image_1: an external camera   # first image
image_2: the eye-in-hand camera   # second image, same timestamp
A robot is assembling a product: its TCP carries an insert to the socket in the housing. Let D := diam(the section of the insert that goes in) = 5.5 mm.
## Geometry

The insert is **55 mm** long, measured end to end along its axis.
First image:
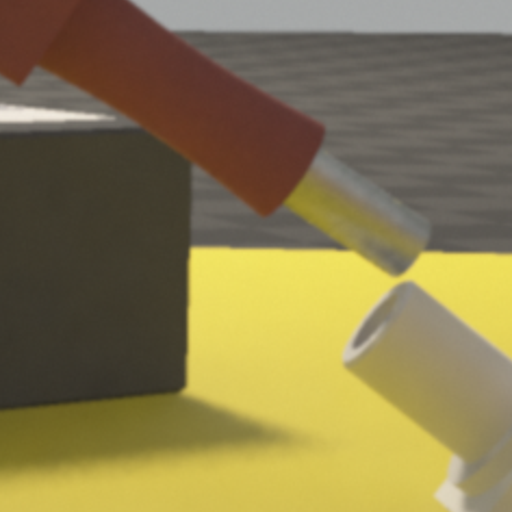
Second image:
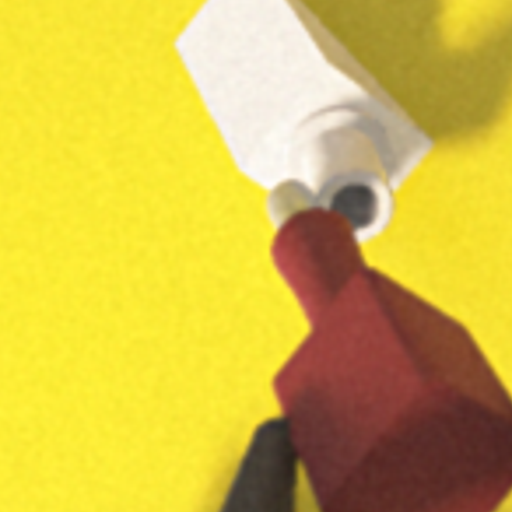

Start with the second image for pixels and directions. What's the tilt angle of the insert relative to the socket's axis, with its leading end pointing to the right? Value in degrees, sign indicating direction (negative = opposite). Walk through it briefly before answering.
Leading end at [290, 201]
50 mm back along its center line: [415, 443]
If it were straight, that would be at [350, 453]
The difference has a component of 65.2 px to the right
At about 12.45 px/mm, that's 65.2 / 12.45 = 5.2 mm
Its back end leans asin(5.2 / 50) = 6° that way, so its leading end points to the left
=> -6
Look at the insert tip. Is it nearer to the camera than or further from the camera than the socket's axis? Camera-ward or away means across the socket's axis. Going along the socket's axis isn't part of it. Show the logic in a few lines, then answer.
The second image: leading end at [290, 201], socket at [355, 207]
The first image: leading end at [412, 250], socket at [374, 321]
Let g be the gap along the axis, d the offset away from the second image's camera, and s the offset to the right in the second image
s ≈ -6.7 mm
In the second image it looks -2.8 mm out along the axis: 0.43 g + 0.9 d + 0.04 s = -2.8
In the first image it looks 1.1 mm out along the axis: 0.98 g + 0.13 d - 0.17 s = 1.1
Solving: g = 0.4 mm, d = -3.0 mm
=> nearer
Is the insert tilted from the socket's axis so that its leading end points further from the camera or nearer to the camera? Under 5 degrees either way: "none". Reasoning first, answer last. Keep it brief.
If it were straight, the insert would be seen about 24° from end-on
It's seen about 26° from end-on
Its back end leans 26 - 24 = 2° further from the camera, so its leading end points nearer to the camera
=> none
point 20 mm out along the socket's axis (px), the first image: [182, 169]
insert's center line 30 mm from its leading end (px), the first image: [112, 50]
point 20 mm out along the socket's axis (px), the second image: [382, 289]
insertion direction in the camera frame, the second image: [-0.23, -0.49, 0.84]
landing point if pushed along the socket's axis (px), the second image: [289, 199]
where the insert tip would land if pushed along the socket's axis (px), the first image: [416, 253]
